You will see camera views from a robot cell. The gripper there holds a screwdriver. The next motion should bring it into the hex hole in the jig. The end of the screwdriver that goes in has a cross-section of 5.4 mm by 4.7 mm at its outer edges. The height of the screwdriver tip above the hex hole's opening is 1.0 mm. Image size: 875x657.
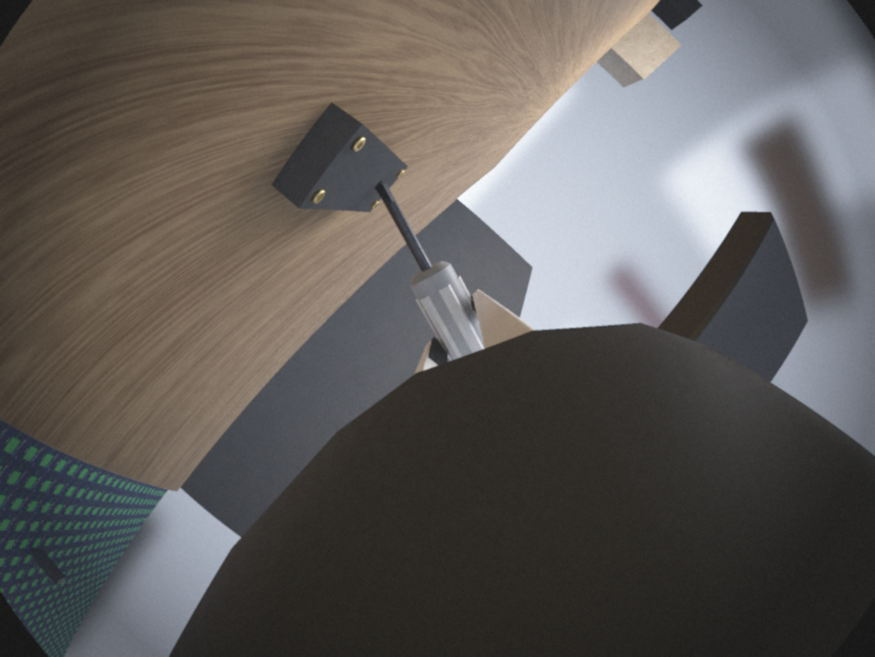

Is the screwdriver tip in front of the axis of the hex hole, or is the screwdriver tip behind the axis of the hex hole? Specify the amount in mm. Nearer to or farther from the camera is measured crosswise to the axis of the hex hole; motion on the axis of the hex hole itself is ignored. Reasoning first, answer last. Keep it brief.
Tip at (380, 185), hex hole at (378, 185)
Gap along the axis ≈ 1.0 mm
Pushed straight in, it lands at (379, 184)
Its miss has a component of 0.2 px away from the viewer
Scale that way ≈ 0.57 px/mm
Offset = 0.2 / 0.57 = 0.4 mm
Answer: Behind, 0.4 mm

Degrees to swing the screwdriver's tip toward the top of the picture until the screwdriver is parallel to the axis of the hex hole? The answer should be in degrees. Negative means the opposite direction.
-21

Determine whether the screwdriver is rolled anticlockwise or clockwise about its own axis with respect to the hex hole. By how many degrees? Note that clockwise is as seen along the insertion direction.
Can't tell exactly from this view: probably between 12° clockwise and 28° anticlockwise. A closer look or another angle would help.
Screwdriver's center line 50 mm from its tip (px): (432, 279)
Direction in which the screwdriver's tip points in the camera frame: [-0.48, -0.85, -0.21]
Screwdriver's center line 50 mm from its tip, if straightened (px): (463, 255)
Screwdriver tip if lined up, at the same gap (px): (379, 186)
